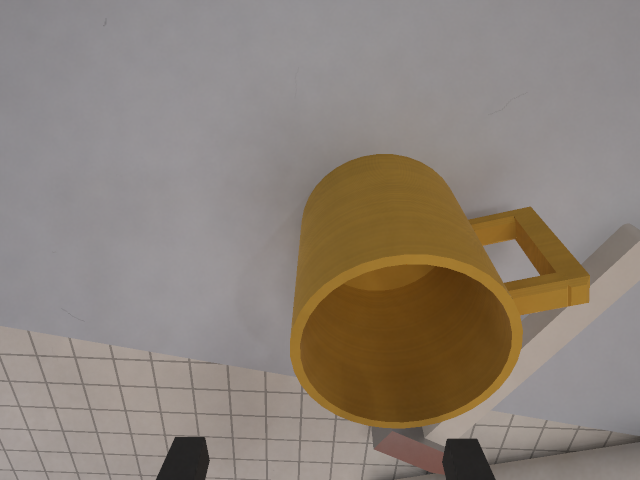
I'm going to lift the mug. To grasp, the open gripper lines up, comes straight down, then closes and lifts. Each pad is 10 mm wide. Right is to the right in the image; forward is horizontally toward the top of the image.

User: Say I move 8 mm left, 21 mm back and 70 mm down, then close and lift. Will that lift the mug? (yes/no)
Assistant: yes

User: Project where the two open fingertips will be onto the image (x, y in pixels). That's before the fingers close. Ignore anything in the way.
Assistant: (231, 333) and (383, 334)

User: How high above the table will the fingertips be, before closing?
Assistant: 55 mm

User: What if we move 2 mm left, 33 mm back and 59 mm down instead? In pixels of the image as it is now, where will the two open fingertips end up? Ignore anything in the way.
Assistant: (244, 374) and (398, 374)

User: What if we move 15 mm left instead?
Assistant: (152, 448) and (388, 450)
